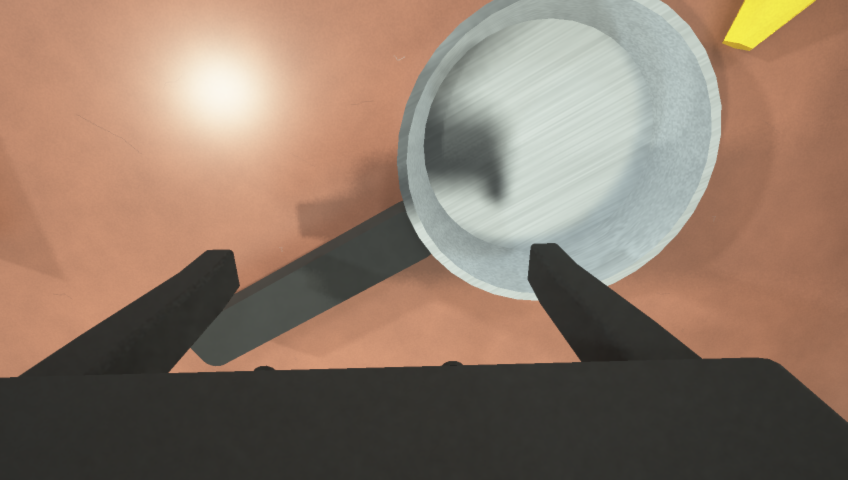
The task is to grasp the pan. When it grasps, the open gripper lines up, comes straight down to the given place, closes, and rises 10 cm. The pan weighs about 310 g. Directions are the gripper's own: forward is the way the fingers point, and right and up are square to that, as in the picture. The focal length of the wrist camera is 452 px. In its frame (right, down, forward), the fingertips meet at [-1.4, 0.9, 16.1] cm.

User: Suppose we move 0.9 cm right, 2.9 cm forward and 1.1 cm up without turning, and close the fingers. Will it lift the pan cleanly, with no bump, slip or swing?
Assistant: No

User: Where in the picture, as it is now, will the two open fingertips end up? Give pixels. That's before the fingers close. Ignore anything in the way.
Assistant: [278, 211] and [534, 207]

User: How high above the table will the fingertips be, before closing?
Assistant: 1.9 cm
